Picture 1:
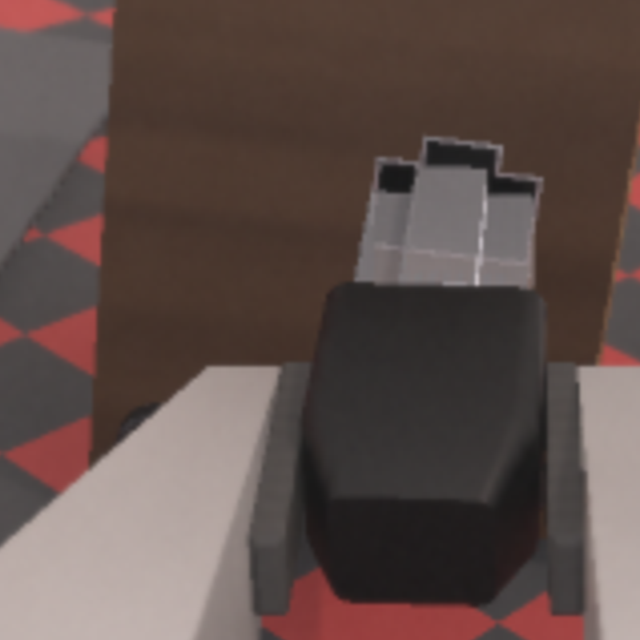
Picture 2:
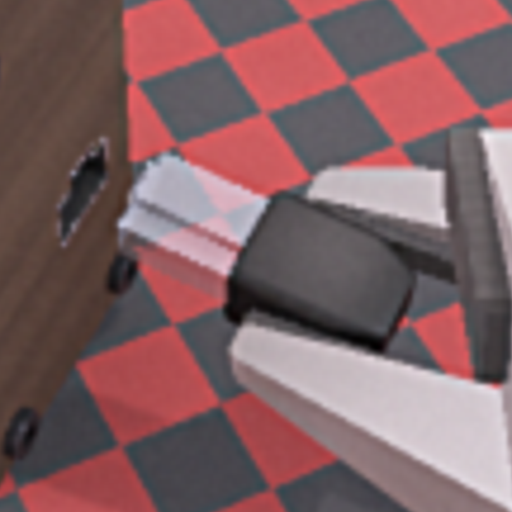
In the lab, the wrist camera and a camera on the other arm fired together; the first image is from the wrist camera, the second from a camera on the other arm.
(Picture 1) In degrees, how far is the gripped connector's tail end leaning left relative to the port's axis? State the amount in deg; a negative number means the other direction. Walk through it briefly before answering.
Leading end at (453, 230)
30 mm back along its center line: (418, 502)
If it were straight, that would be at (439, 456)
The difference has a component of 18.4 px left
At about 16.73 px/mm, that's 18.4 / 16.73 = 1.1 mm
Its tail end leans asin(1.1 / 30) = 2° that way, so its leading end points right
=> +2

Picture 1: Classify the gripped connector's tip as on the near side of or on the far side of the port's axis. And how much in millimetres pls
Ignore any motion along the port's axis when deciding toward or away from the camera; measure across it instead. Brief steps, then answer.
Picture 1: leading end at (453, 230), port at (453, 212)
Picture 2: leading end at (139, 201), port at (83, 192)
Let g be the gap along the axis, d the offset away from picture 1's camera, and s the offset to the right in picture 1
s ≈ 0.1 mm
In picture 1 it looks 1.4 mm out along the axis: 0.44 g + 0.9 d = 1.4
In picture 2 it looks 6.8 mm out along the axis: 0.94 g + 0.28 d + 0.18 s = 6.8
Solving: g = 7.9 mm, d = -2.3 mm
=> 2.3 mm to the near side

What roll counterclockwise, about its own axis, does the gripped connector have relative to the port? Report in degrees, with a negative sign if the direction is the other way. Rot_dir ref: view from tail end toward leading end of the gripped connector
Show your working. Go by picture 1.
Across its leading end, its midline runs from (373, 228) to (533, 233)
Matched to the port, that would run from (373, 220) to (533, 241)
So it's rolled about 7° counterclockwise
=> +7

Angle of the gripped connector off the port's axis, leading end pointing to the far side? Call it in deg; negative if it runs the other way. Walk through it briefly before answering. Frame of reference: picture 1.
If it were straight, the gripped connector would be seen about 27° from end-on
It's seen about 33° from end-on
Its tail end leans 33 - 27 = 6° to the far side, so its leading end points to the near side
=> -6
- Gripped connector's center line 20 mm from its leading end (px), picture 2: (287, 270)
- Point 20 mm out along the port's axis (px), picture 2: (230, 245)
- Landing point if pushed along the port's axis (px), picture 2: (81, 180)
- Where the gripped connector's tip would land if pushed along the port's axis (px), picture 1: (456, 184)

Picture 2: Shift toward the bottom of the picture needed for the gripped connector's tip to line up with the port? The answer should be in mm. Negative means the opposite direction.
+1.3

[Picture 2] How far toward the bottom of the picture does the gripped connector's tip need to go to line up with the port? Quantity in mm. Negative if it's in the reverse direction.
+1.3
